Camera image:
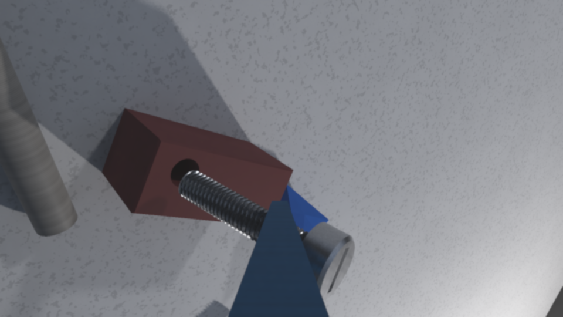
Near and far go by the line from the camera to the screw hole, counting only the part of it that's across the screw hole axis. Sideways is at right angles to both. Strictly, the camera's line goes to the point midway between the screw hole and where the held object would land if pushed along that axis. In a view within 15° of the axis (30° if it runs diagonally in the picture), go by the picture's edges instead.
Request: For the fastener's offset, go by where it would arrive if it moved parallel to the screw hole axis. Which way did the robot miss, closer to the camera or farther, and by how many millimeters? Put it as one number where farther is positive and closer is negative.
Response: -3.4 mm

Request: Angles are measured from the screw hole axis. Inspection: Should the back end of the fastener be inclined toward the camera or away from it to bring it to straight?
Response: The back end should be inclined 13.8° toward the camera.

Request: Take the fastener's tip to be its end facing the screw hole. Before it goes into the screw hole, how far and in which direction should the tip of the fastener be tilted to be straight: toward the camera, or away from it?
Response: 13.8° away from the camera
